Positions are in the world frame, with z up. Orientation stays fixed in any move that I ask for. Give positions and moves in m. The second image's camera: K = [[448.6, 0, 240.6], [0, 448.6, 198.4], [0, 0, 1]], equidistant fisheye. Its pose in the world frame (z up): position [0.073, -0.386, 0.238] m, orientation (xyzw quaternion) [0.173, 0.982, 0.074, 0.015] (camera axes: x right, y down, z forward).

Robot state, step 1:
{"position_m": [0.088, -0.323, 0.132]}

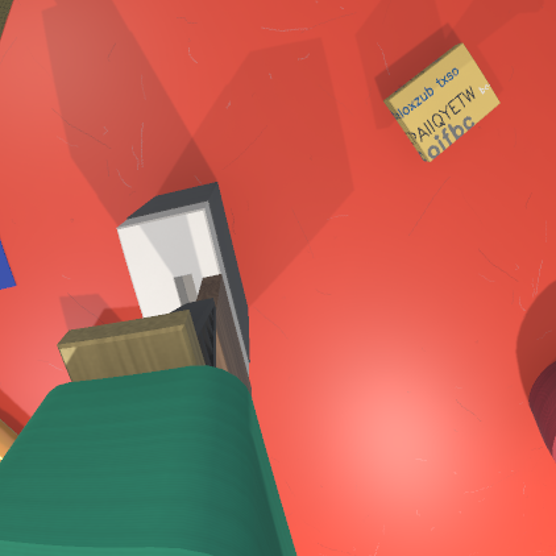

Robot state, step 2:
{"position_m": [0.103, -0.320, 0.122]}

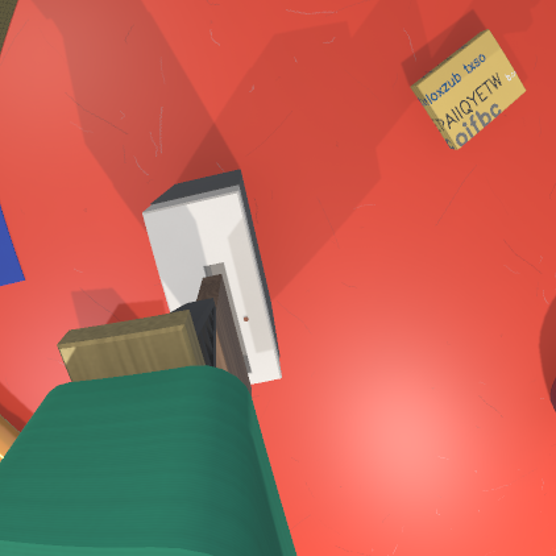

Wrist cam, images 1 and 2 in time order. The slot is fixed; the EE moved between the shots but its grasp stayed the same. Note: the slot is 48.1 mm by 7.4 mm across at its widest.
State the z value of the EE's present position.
0.122 m
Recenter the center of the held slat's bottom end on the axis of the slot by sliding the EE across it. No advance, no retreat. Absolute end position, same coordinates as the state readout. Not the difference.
[0.103, -0.320, 0.122]
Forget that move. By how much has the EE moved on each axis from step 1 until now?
[0.015, 0.003, -0.010]
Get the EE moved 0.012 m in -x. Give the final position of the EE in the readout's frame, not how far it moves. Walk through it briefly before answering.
Now at [0.103, -0.320, 0.122]
Move by [-0.012, 0.000, 0.000]
x: 0.103 - 0.012 = 0.091
y: -0.320 + 0.000 = -0.320
z: 0.122 + 0.000 = 0.122
=> [0.091, -0.320, 0.122]
